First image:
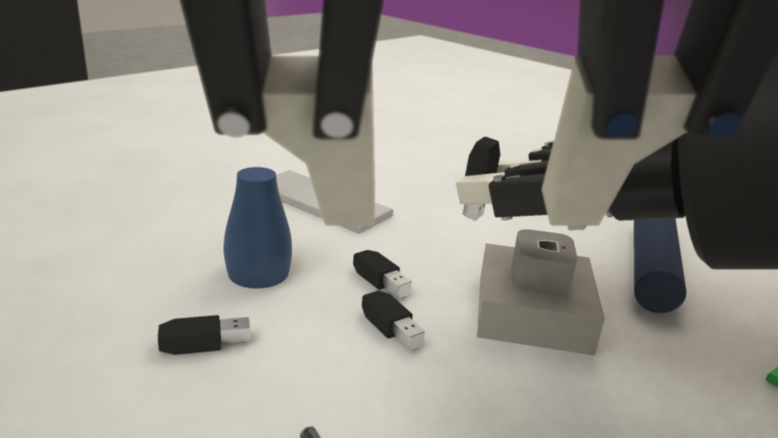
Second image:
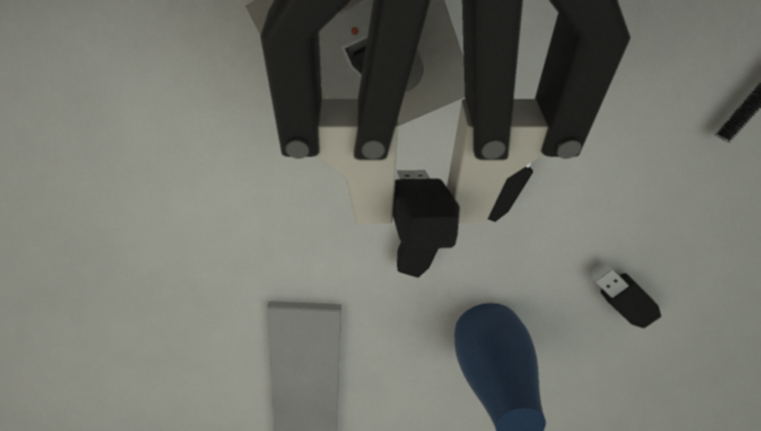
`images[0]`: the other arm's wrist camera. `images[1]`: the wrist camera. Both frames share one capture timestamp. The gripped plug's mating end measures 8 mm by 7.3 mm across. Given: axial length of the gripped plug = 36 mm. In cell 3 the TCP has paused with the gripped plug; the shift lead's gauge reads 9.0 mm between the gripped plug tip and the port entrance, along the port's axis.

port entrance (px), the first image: [548, 245]
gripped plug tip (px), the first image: [472, 215]
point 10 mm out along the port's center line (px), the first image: [552, 225]
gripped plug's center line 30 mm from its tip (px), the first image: [484, 154]
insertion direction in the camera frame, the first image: [-0.07, 0.89, 0.44]
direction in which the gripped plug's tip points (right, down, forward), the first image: [-0.11, 0.85, 0.52]
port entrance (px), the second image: [365, 55]
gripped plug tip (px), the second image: [410, 182]
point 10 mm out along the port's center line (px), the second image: [365, 61]
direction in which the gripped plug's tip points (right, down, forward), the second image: [-0.05, -0.38, 0.93]
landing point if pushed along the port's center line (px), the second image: [407, 171]
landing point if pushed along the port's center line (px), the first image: [469, 233]
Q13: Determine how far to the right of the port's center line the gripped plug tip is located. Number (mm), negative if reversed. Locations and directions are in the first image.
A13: -35
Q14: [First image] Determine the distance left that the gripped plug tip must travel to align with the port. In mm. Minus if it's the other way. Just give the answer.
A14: -35
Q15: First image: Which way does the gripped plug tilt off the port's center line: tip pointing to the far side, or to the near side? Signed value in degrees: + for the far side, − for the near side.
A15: 4.4
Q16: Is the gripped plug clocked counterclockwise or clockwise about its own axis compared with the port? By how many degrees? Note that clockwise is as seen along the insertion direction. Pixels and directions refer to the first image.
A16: clockwise, 24.0°
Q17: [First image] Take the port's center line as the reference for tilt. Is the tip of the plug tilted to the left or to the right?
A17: The tip is tilted to the left.
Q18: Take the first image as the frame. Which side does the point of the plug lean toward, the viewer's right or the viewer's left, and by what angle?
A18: The viewer's left, 3.3°
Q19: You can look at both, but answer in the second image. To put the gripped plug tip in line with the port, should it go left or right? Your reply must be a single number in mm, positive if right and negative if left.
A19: -13
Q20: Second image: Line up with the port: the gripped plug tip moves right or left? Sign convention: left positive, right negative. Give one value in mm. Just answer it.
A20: 13
